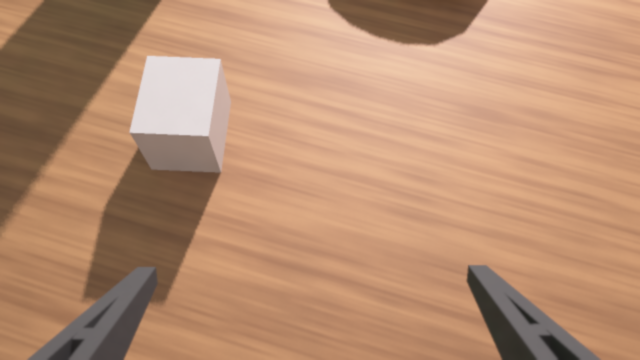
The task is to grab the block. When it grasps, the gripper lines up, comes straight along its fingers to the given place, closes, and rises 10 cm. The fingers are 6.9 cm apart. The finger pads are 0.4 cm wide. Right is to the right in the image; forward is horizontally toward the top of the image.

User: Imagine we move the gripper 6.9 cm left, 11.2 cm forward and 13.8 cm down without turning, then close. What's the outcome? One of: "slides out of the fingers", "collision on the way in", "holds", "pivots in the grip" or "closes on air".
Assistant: holds
